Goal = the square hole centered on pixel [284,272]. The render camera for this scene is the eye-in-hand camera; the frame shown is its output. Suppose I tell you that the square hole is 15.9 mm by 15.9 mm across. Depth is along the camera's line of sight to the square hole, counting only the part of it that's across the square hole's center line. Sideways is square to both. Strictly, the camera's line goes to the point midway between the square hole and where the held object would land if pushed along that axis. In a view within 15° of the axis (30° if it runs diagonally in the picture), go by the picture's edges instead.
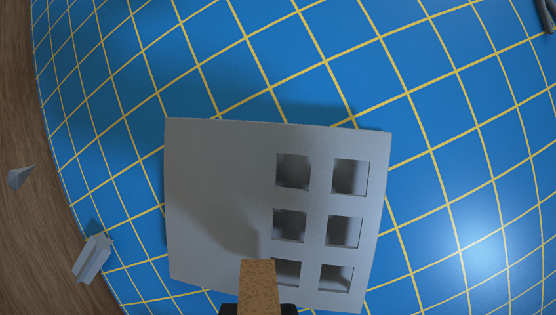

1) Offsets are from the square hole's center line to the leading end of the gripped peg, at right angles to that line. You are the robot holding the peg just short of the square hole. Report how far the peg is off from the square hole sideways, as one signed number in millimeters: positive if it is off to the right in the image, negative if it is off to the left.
-11.8 mm

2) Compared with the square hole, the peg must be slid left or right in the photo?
Right

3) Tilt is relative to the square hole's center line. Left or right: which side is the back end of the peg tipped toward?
Right

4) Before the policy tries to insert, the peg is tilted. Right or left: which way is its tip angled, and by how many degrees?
Left, 16.9 degrees

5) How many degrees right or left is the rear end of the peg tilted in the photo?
16.9° right.

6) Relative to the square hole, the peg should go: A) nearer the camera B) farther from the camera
B

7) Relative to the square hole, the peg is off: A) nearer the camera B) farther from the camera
A

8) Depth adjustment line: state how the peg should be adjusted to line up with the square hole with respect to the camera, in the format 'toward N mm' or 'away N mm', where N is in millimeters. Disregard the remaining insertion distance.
away 3.4 mm
